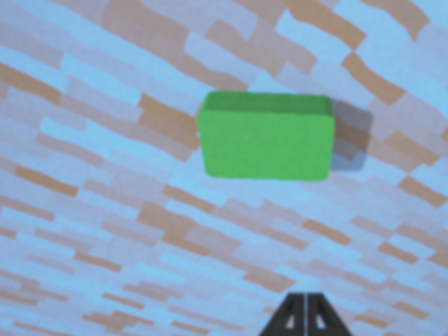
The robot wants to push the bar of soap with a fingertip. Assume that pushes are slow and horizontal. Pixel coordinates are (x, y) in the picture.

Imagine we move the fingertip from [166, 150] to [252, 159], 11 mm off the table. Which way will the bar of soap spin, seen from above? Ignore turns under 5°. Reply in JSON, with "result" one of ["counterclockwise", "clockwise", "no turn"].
{"result": "counterclockwise"}
